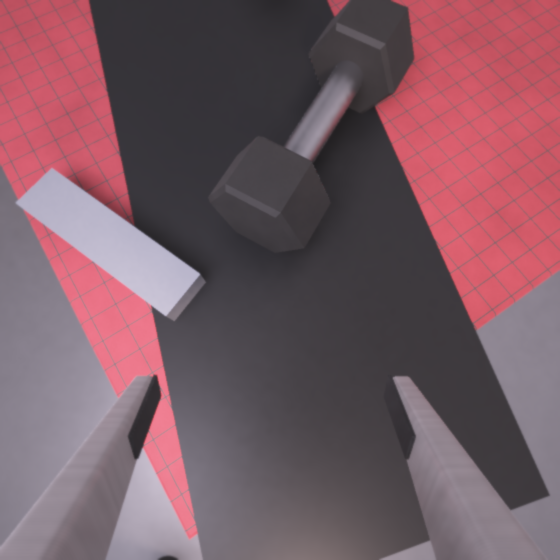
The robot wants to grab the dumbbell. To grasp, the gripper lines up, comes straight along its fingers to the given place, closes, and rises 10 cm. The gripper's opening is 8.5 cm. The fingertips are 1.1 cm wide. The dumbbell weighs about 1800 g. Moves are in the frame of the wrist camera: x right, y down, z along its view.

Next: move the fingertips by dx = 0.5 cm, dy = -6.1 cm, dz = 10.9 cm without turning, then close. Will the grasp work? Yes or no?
No
